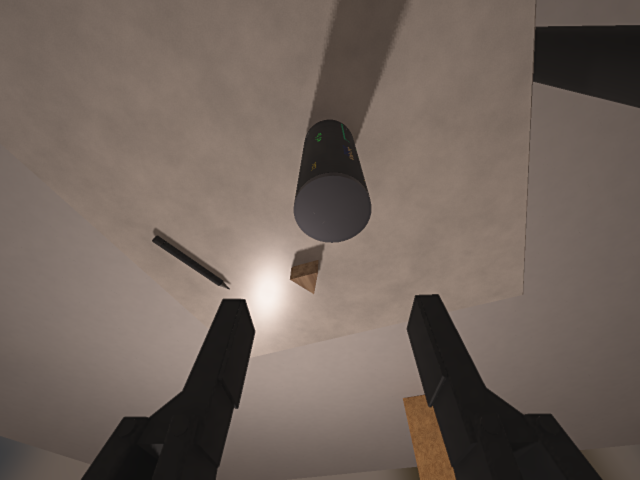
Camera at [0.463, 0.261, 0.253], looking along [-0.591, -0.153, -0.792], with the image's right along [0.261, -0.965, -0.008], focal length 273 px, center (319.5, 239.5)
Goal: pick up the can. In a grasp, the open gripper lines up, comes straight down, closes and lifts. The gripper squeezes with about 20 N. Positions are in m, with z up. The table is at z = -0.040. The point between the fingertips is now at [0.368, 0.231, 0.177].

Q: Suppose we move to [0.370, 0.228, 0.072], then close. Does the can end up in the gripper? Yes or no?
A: Yes
